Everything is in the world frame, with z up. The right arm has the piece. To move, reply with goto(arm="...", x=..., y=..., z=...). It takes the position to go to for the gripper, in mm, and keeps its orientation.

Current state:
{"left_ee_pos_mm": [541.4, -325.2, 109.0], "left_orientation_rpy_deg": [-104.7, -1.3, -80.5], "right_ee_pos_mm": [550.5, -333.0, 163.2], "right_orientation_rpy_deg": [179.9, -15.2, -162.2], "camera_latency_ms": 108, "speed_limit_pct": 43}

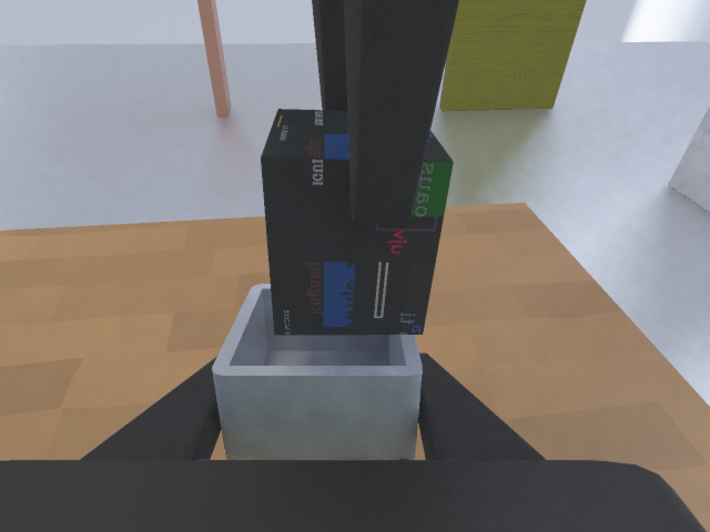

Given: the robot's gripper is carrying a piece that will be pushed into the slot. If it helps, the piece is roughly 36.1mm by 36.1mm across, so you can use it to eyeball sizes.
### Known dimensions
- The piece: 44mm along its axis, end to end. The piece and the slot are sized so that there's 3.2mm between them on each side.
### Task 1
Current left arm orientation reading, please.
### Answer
[-104.7, -1.3, -80.5]
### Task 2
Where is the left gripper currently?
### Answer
[541.4, -325.2, 109.0]
